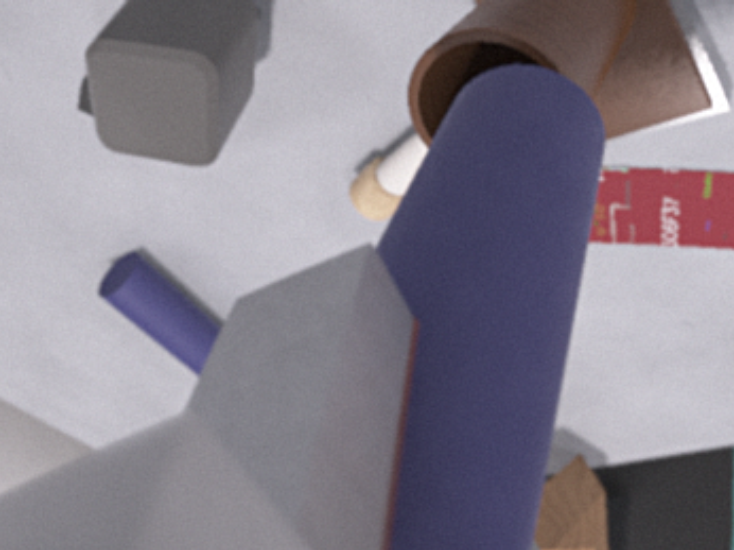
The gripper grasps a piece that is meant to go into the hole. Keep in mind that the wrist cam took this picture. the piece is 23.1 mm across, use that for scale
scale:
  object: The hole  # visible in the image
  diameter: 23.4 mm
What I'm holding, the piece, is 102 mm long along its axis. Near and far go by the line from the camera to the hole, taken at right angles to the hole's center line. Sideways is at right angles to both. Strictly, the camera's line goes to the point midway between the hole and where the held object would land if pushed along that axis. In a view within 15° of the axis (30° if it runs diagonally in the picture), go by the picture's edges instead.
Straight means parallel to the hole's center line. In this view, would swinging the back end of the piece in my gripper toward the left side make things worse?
No
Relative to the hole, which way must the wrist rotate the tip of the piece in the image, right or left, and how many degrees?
Right, 6 degrees
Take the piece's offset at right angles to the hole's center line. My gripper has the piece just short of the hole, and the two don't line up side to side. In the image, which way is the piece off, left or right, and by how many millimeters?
Right, 6.9 mm
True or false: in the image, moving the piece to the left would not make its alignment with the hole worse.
True
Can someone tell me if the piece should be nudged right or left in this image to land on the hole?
It should be nudged left.
